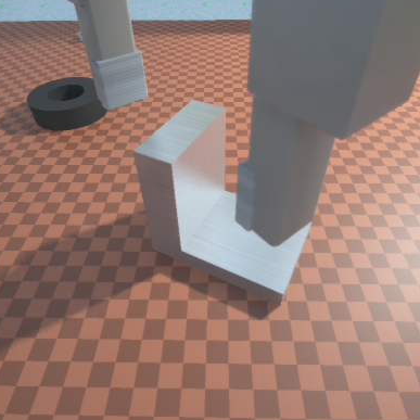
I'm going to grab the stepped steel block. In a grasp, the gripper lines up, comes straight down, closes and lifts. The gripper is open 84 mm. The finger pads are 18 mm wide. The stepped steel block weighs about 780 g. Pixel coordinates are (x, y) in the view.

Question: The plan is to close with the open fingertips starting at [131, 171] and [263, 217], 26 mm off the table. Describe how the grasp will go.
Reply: It's held firmly, and lifts cleanly.
